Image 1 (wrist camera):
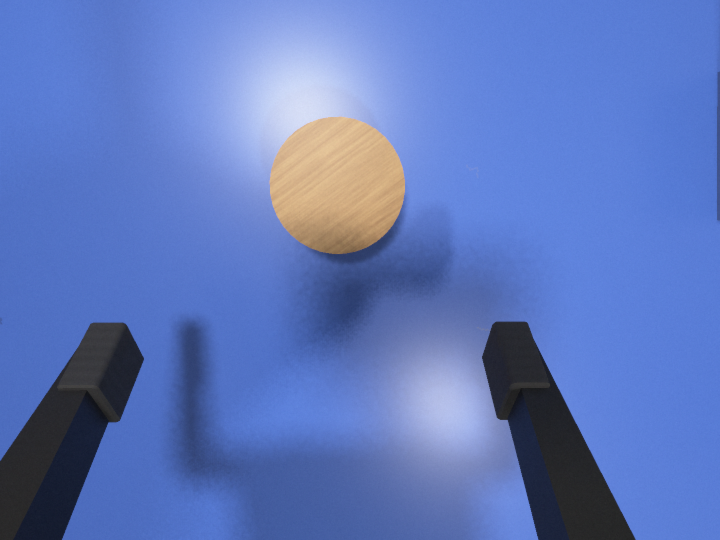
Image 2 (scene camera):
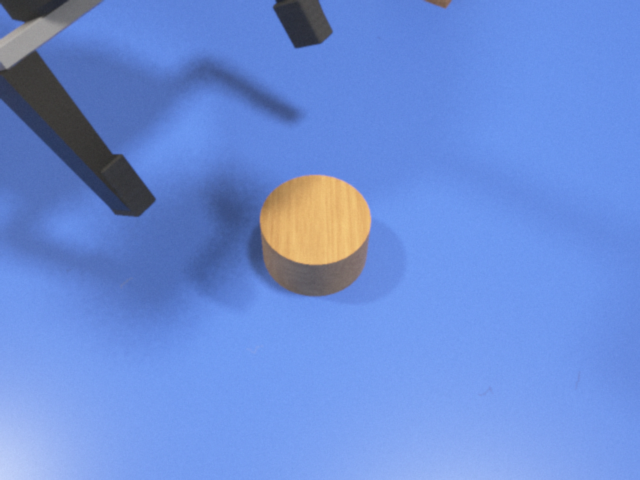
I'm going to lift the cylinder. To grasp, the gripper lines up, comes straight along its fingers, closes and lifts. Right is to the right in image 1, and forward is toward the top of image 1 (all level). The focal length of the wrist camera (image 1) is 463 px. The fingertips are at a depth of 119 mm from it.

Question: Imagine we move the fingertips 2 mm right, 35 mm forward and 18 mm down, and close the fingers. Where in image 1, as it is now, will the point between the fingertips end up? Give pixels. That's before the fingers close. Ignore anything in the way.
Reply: [324, 204]

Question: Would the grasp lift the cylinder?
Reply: No
